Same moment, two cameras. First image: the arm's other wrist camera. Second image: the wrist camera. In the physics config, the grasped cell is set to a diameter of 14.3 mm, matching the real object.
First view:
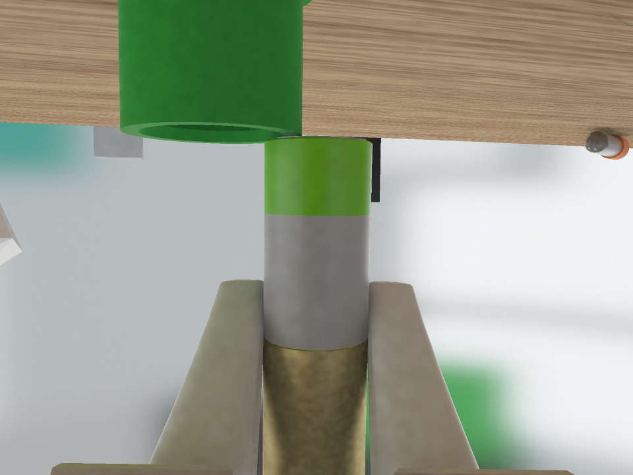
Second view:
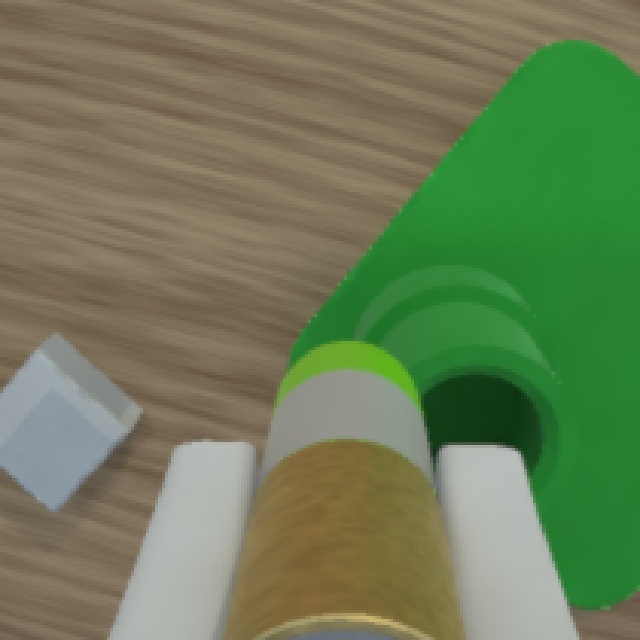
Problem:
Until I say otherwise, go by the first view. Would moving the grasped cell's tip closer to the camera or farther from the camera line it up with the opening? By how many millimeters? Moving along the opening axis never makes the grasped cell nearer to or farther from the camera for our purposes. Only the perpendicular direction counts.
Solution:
Closer, 2.8 mm
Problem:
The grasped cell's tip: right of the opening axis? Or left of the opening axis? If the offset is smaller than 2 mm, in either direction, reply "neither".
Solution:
Right
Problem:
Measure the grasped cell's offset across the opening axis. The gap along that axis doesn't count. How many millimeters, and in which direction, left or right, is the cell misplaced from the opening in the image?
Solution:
13.3 mm, right
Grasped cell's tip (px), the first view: (318, 140)
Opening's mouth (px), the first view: (214, 134)
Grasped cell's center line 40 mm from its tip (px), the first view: (314, 431)
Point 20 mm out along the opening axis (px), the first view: (214, 293)
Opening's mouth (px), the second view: (474, 447)
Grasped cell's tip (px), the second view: (347, 409)
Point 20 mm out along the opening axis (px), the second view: (502, 539)
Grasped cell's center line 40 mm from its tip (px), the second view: (344, 628)
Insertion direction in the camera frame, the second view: [0.01, -0.30, 0.95]
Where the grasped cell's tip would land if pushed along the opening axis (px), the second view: (347, 408)
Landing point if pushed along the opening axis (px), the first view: (318, 139)
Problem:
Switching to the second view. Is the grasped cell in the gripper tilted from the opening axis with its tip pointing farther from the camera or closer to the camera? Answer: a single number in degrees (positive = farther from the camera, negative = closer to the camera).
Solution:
+1
